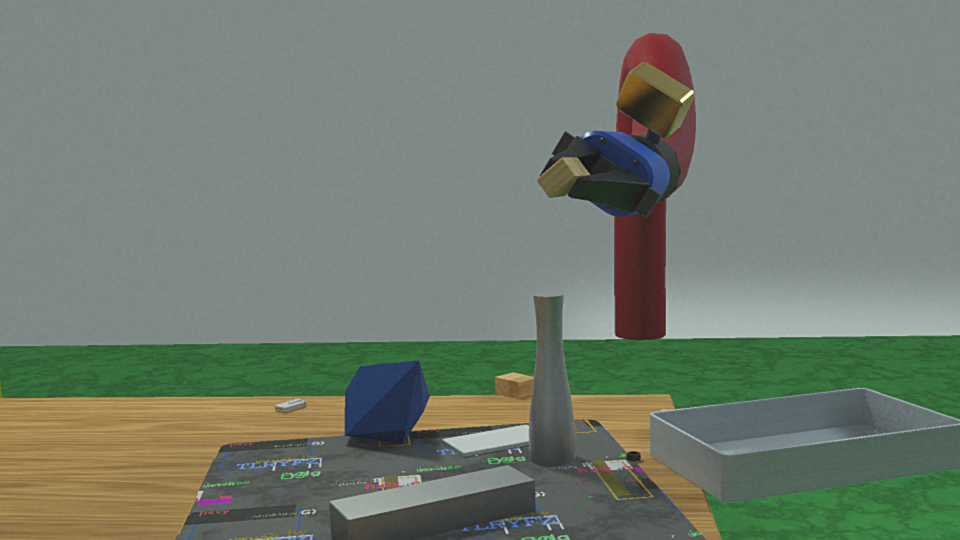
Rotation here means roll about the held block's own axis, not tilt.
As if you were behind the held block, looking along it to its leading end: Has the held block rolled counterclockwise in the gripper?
yes
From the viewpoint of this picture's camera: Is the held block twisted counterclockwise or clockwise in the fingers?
clockwise
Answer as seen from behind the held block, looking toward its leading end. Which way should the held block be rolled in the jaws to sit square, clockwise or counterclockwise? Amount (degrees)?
18.7 degrees clockwise
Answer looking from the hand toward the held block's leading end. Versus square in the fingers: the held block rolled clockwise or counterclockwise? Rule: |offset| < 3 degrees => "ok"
counterclockwise
